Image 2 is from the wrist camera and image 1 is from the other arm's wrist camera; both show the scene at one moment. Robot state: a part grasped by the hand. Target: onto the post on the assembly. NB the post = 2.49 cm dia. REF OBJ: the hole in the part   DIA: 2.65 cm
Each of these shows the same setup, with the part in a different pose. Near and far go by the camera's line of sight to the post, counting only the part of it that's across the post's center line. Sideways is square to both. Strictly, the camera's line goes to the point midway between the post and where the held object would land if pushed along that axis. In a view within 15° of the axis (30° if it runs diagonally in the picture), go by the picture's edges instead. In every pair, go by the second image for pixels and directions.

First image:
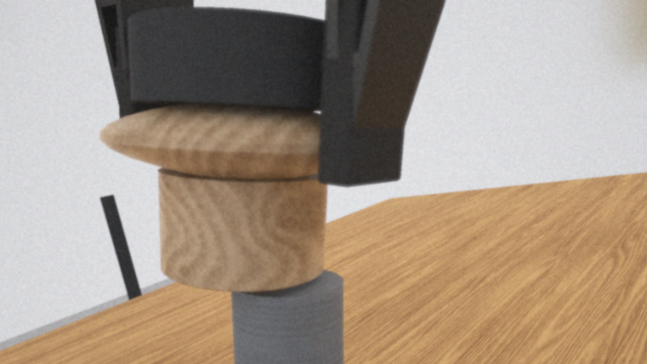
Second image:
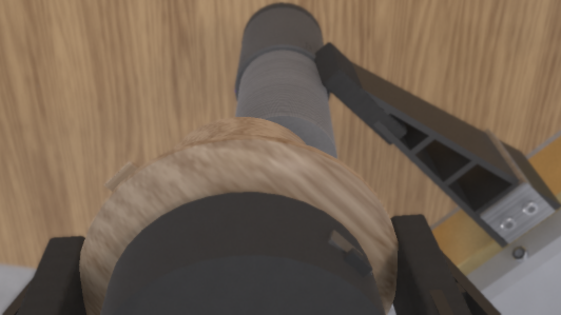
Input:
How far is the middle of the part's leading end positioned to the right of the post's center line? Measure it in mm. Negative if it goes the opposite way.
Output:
-9

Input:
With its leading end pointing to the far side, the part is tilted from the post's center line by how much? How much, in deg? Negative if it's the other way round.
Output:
0

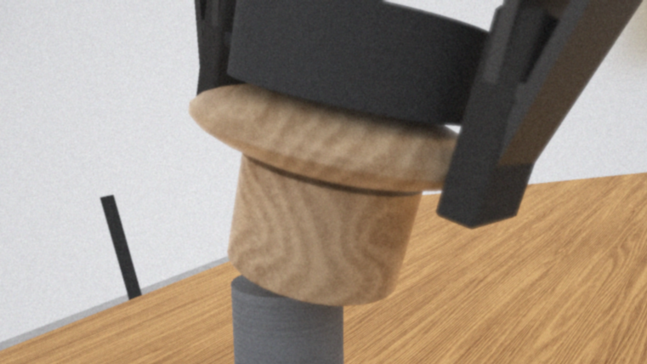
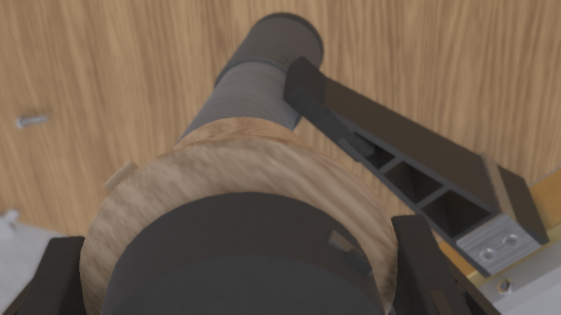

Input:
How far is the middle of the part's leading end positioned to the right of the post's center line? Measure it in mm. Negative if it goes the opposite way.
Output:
6

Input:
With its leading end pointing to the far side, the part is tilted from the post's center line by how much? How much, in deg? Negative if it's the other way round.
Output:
7

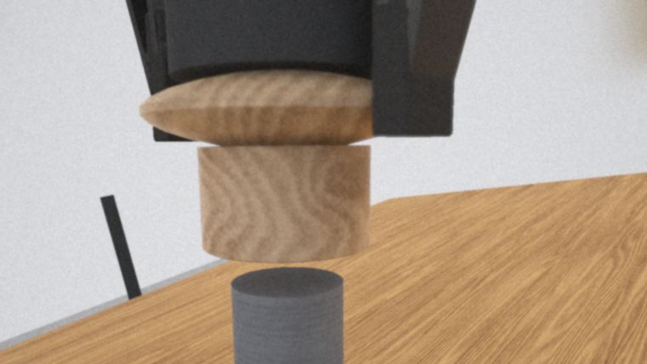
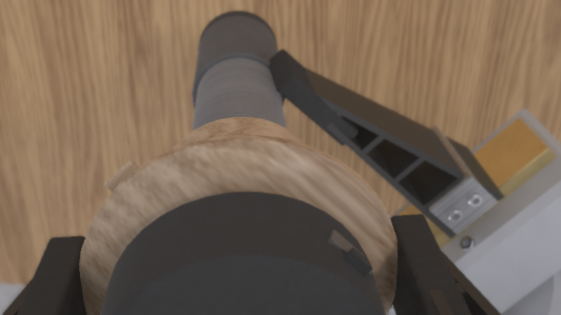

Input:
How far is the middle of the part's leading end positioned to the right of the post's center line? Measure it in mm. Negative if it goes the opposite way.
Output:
0

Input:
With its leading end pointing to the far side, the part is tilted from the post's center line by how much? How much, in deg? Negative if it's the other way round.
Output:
0

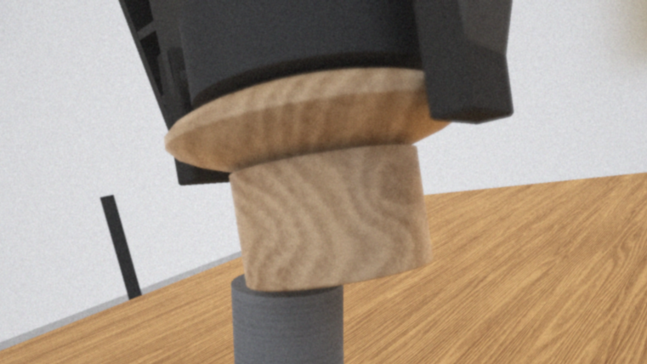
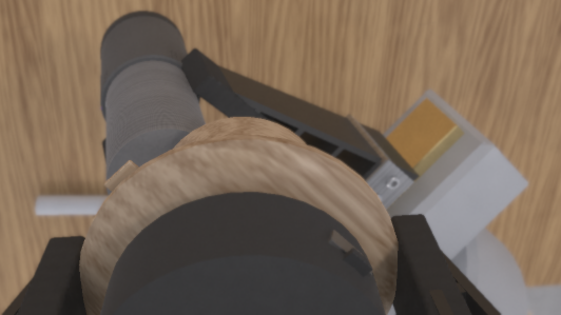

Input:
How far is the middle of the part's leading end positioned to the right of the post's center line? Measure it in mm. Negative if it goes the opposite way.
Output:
16

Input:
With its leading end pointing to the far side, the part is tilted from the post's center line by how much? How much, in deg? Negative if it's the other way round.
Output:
2

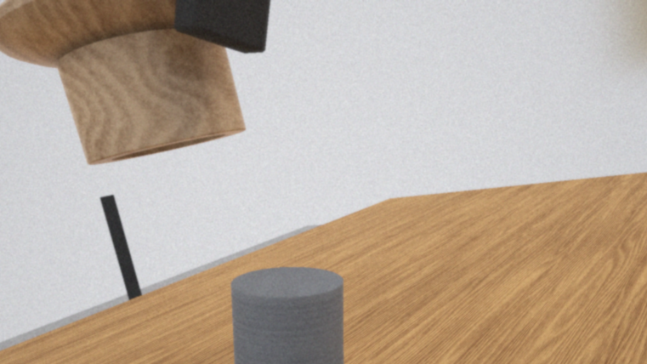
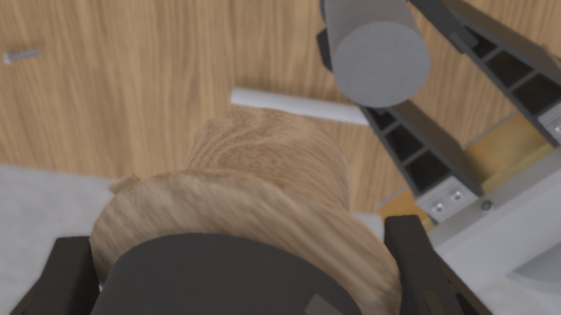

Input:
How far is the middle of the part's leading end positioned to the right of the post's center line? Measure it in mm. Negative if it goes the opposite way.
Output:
-29

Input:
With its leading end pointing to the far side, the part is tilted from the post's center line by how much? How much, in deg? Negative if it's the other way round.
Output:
-7

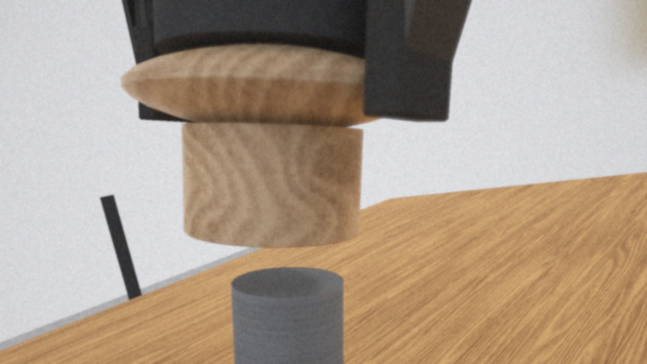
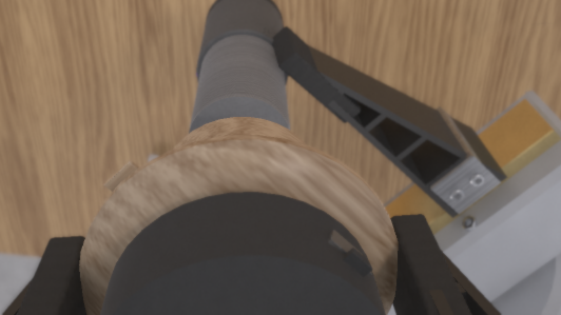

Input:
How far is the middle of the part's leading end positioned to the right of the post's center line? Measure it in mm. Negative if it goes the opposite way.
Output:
1

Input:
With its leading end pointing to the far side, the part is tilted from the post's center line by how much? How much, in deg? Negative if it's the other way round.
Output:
2
